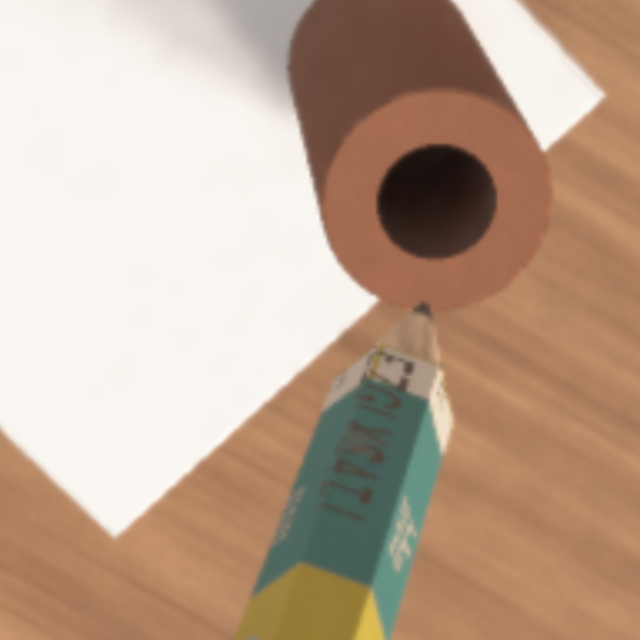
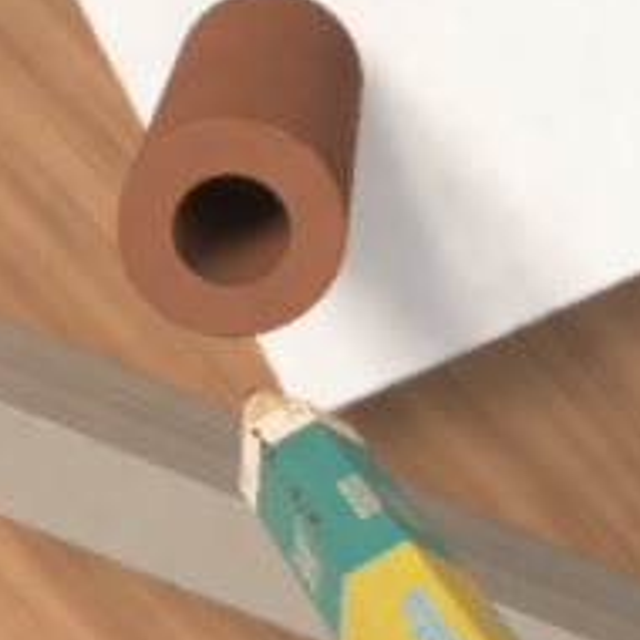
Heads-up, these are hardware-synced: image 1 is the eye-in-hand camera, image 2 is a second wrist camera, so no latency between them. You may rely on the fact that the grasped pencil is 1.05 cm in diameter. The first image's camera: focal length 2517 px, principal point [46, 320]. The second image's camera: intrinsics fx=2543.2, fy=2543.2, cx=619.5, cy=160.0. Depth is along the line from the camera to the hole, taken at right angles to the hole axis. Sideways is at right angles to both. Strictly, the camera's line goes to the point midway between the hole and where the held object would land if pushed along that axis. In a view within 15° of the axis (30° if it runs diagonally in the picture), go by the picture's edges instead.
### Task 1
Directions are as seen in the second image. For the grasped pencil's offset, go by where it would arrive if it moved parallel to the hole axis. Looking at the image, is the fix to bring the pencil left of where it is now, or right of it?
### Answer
The fix is to bring it left.
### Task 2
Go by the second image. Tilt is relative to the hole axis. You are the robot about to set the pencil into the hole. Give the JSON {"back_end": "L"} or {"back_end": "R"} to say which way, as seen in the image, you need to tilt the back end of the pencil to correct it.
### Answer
{"back_end": "L"}
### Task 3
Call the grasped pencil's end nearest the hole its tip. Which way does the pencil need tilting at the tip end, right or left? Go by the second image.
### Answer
Right
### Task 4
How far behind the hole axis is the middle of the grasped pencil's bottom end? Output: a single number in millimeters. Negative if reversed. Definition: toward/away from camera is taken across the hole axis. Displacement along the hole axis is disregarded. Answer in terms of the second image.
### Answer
2.0
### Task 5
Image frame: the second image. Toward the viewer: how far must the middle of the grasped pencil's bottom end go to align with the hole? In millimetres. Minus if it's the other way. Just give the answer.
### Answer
2.0
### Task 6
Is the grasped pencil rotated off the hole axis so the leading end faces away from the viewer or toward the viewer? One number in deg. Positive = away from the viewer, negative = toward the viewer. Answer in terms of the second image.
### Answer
7
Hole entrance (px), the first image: [436, 202]
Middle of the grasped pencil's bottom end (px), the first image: [424, 307]
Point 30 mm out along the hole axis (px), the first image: [471, 289]
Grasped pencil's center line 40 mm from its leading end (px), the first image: [348, 534]
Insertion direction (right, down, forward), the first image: [0.04, -0.31, 0.95]
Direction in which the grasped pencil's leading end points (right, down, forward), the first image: [0.27, -0.44, 0.86]
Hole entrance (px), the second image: [231, 230]
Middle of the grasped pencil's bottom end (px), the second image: [251, 394]
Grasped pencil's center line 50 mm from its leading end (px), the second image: [393, 595]
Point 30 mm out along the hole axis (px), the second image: [207, 326]
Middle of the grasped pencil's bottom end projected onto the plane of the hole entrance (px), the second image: [276, 258]
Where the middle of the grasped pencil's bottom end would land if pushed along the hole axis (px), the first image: [384, 189]
